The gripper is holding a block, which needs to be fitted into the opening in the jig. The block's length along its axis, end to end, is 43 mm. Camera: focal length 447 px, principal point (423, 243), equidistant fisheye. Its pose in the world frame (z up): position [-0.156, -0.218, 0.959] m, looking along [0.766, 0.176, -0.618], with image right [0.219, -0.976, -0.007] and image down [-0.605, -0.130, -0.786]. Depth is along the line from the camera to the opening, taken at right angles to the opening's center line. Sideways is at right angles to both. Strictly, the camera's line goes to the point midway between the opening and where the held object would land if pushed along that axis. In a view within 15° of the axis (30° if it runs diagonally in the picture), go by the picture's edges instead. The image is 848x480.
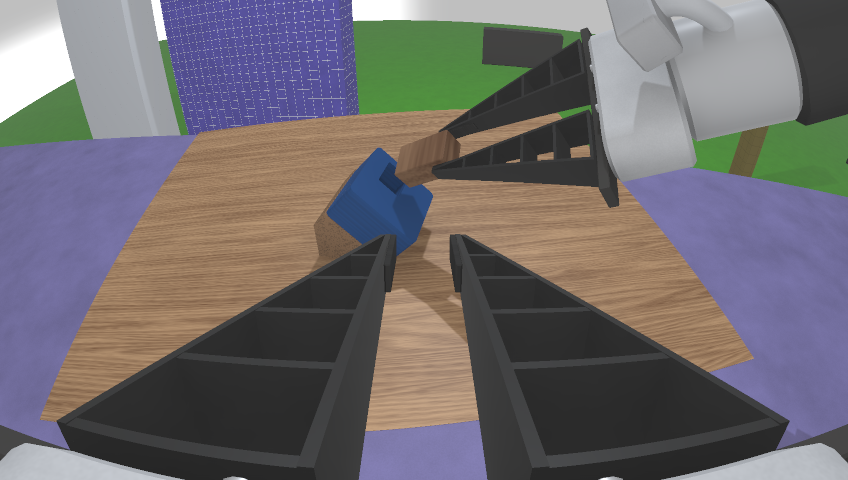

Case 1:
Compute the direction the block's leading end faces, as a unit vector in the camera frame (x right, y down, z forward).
[-0.79, 0.16, 0.59]

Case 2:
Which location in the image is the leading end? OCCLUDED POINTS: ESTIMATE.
(404, 167)

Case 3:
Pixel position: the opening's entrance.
(393, 179)

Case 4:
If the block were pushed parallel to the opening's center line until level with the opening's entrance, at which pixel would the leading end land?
(393, 178)

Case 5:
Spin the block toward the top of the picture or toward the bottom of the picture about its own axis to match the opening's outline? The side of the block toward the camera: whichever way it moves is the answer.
up

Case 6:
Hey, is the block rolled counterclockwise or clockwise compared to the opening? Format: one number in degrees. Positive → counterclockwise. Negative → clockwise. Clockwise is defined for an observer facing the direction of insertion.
21

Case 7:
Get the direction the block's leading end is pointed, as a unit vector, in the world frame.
[0.18, 0.85, -0.49]

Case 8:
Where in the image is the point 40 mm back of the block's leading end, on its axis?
(449, 152)

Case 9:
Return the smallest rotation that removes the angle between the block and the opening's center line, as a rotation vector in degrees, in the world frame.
[-18, 8, 7]

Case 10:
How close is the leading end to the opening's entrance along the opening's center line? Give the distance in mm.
14.4 mm

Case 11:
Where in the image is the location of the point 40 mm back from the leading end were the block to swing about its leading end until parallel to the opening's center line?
(440, 133)

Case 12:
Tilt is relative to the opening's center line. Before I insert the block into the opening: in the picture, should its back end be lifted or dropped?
Lifted

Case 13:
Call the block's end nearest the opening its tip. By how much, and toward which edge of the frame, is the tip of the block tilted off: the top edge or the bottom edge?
20° toward the top edge
